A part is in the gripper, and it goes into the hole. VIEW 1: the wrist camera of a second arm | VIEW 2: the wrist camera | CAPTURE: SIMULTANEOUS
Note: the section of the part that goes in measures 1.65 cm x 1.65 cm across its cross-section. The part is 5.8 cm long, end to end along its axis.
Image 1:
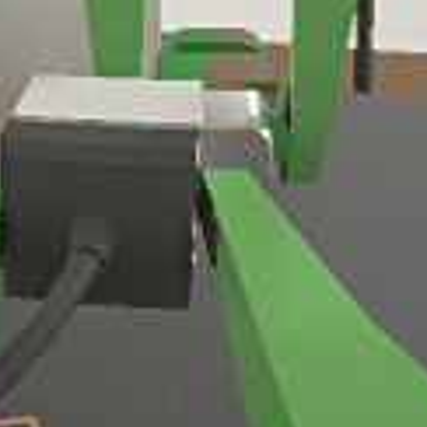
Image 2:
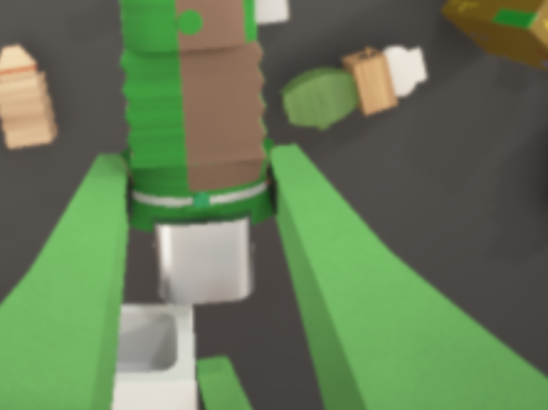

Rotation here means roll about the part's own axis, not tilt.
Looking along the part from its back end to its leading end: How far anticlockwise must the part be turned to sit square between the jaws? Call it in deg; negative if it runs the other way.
0

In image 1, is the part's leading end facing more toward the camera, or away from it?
toward
